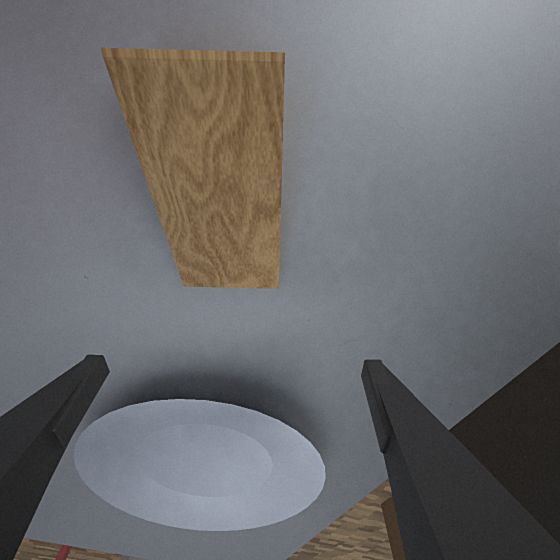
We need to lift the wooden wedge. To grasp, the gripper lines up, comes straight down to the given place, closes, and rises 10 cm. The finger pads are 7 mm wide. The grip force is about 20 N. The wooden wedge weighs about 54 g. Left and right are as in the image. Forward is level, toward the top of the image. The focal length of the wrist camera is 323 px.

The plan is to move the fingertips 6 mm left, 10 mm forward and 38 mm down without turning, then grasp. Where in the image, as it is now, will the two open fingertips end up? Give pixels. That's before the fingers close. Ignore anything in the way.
(126, 288) and (336, 291)

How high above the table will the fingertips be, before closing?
10 mm

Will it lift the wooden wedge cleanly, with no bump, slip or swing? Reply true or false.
false

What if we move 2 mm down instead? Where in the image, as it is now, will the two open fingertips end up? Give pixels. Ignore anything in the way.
(109, 359) and (361, 363)

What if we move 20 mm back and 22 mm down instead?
(139, 358) and (347, 361)

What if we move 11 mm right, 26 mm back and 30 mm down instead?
(169, 355) and (364, 358)

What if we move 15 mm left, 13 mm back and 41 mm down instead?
(122, 322) and (314, 325)
